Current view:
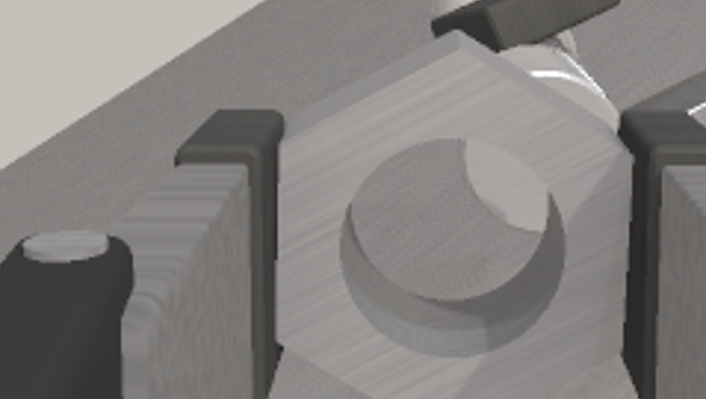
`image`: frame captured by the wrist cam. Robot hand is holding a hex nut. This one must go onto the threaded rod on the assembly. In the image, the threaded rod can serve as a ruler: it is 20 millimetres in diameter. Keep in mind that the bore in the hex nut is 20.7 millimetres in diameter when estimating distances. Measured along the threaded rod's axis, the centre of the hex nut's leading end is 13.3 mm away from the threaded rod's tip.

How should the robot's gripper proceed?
Move the hex nut 11.1 mm to the right and 2.6 mm toward the top of the picture. Then push it straight on.
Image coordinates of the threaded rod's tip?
[544, 154]
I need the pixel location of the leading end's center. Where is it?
[449, 204]
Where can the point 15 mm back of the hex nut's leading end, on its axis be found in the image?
[452, 243]
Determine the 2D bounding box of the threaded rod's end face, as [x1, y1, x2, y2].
[465, 76, 623, 230]
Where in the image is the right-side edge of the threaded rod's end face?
[623, 154]
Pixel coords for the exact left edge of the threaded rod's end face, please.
[465, 154]
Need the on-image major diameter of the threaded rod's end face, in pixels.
158 px
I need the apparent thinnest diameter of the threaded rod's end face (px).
154 px
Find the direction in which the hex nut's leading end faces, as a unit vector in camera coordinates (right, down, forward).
[0.00, -0.14, 0.99]
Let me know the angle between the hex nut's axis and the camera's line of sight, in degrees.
14 deg
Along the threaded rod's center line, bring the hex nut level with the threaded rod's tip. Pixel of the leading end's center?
[447, 176]
